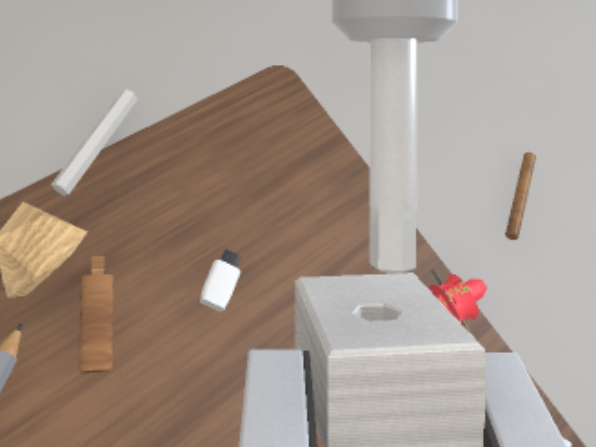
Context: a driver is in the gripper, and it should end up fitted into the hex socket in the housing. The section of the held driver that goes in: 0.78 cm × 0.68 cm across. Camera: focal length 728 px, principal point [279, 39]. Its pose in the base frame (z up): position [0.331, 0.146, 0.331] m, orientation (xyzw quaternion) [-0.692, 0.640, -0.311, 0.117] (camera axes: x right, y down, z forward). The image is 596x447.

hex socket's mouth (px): [377, 312]
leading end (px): [393, 268]
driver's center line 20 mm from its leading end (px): [393, 148]
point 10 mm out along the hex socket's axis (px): [376, 255]
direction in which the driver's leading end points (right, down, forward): [-0.01, 1.00, -0.07]
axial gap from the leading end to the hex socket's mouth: 9.9 mm
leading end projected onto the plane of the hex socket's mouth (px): [393, 327]

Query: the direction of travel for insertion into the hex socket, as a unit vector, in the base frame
[-0.81, -0.16, -0.56]

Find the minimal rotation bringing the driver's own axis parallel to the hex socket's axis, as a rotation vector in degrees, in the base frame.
[-1, -4, 2]

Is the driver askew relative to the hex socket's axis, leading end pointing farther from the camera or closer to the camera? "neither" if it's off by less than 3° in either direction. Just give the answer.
closer

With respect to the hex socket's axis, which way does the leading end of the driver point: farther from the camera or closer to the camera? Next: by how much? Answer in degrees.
4° closer

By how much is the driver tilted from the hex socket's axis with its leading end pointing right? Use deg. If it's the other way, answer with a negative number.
0

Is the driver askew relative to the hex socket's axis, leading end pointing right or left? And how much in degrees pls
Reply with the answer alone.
0°

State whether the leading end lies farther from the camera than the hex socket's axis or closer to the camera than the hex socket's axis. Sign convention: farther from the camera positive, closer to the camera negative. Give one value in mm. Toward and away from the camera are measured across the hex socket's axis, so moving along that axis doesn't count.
-6.6

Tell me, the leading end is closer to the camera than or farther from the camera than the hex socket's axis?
closer

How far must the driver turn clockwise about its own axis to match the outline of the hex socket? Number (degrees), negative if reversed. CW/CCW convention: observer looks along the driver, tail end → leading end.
-23

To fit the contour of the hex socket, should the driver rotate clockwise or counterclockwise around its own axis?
counterclockwise
